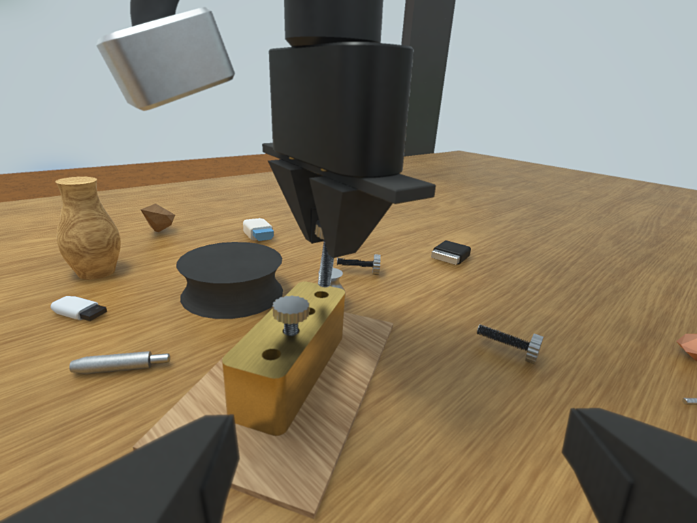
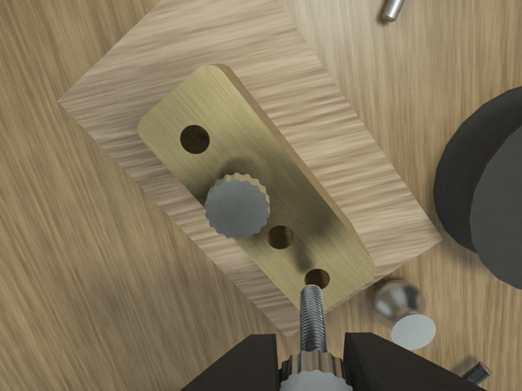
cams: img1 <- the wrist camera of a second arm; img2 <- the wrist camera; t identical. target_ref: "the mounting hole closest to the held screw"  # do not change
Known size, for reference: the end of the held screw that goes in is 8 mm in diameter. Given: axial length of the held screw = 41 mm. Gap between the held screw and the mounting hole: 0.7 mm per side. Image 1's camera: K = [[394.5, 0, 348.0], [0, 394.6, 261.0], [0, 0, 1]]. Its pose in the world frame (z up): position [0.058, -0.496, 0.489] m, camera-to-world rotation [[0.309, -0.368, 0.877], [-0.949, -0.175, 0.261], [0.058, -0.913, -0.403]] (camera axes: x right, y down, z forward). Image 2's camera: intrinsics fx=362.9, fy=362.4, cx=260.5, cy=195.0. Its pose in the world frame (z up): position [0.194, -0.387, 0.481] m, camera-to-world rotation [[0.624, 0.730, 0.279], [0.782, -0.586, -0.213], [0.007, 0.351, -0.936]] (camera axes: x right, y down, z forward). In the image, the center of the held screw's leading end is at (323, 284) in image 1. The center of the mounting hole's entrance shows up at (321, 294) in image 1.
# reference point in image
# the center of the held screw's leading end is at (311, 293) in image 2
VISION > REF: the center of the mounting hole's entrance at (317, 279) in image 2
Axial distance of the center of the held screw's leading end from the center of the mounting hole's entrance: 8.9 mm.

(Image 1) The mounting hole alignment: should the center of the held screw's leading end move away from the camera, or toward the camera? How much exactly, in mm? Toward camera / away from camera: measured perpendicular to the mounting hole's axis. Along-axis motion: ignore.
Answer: Away, 3.1 mm
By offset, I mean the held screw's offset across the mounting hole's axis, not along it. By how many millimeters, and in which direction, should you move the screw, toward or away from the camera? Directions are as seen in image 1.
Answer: 3.1 mm away from the camera
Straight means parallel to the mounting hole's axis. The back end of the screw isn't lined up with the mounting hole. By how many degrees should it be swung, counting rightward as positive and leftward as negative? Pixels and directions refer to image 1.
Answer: -5.1°
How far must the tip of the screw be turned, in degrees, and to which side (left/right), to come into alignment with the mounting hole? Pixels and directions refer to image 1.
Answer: 5.1 degrees, right
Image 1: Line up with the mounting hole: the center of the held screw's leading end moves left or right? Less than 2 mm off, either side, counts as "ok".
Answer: ok
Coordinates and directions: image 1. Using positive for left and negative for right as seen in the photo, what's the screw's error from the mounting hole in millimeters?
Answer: -1.4 mm
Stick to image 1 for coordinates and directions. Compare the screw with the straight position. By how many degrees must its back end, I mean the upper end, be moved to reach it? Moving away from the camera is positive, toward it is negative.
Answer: +4.3°
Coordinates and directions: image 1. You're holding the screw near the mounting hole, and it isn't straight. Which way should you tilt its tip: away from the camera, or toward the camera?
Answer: toward
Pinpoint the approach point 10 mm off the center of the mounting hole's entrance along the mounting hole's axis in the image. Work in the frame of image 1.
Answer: (321, 280)
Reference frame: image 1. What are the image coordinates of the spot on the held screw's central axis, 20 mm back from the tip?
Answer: (328, 256)
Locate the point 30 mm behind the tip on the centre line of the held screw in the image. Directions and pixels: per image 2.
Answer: (314, 363)
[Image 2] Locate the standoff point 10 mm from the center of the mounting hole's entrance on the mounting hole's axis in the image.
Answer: (321, 296)
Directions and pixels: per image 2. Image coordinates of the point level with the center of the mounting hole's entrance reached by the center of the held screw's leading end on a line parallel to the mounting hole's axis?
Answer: (308, 278)
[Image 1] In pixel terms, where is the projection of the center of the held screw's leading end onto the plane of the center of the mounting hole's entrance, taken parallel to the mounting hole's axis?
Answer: (323, 297)
